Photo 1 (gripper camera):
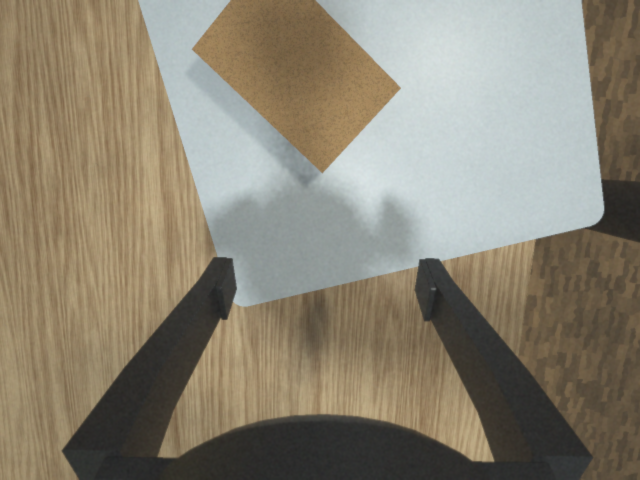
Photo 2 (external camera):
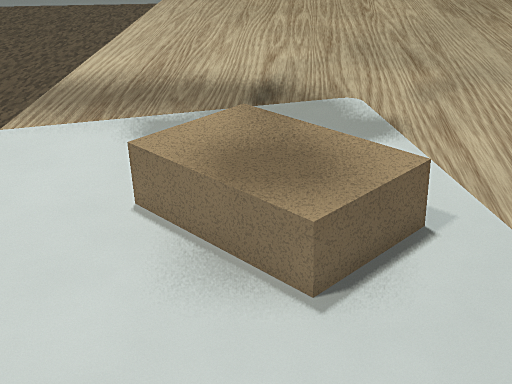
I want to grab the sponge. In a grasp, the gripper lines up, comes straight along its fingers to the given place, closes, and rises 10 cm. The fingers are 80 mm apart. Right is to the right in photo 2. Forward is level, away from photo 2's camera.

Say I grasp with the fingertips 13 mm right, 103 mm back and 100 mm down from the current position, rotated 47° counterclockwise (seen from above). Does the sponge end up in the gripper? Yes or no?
Yes
